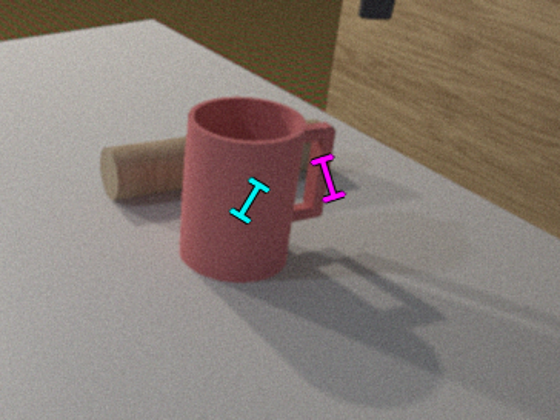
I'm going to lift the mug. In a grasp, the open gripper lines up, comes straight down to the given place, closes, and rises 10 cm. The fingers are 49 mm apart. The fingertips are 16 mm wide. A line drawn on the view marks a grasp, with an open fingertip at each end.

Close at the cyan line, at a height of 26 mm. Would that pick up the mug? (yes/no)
yes
